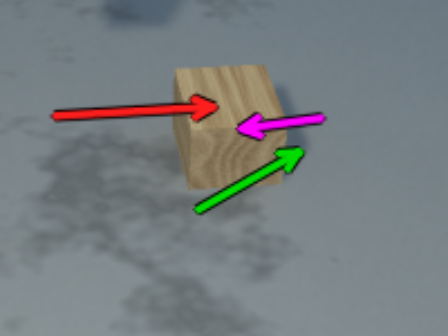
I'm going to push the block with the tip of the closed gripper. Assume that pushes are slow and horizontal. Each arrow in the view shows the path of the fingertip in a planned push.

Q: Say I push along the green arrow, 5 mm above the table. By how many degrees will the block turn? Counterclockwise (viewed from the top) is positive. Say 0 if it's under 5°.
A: 22

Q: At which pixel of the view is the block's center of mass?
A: (227, 125)
